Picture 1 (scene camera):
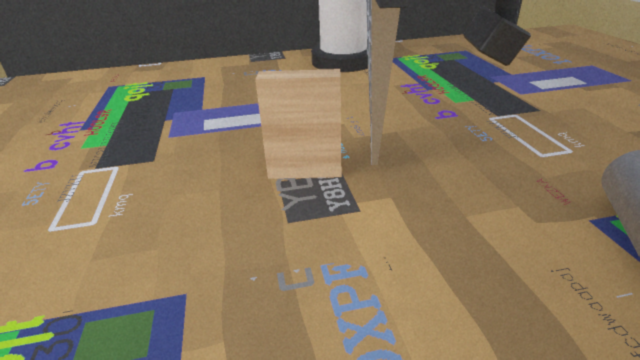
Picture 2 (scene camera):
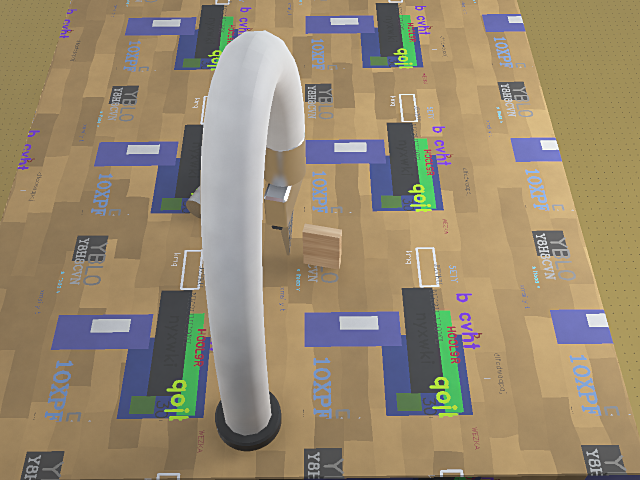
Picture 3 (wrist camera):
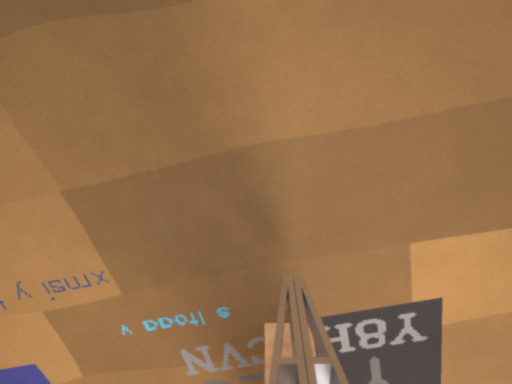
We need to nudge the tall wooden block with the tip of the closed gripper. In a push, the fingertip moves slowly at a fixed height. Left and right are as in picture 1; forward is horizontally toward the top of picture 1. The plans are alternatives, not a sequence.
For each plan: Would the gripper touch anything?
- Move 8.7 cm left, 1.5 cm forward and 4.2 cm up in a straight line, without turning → Yes.
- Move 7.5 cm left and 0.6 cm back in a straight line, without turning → Yes.
